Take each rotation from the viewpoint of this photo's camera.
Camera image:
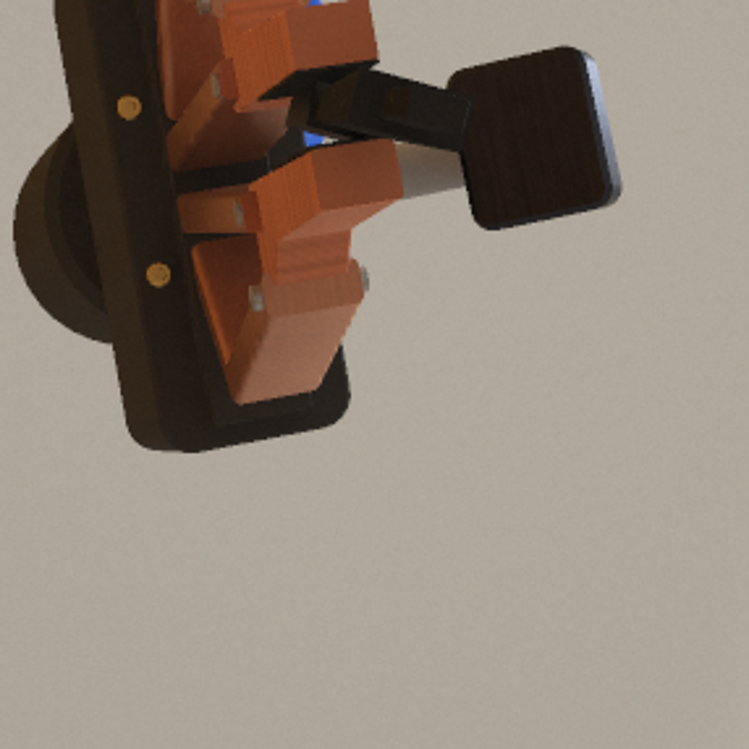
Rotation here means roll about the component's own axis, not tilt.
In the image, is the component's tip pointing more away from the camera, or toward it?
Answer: Toward
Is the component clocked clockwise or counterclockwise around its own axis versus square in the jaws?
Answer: Clockwise
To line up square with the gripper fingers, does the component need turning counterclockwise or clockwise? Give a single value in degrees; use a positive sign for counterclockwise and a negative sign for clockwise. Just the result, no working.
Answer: 23
